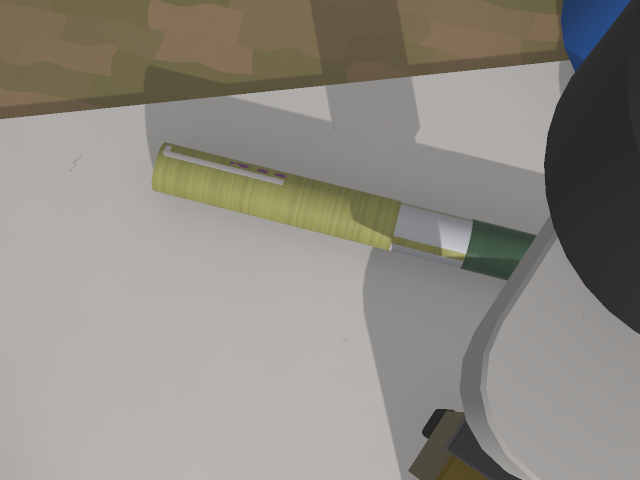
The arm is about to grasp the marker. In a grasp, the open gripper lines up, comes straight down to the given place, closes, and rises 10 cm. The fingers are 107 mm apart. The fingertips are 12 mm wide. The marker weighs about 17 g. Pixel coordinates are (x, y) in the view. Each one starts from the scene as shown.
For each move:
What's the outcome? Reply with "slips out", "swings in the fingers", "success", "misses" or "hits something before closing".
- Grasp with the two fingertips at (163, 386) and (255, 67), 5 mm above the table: success
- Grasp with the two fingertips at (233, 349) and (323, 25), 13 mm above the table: slips out
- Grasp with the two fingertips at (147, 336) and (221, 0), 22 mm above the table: misses
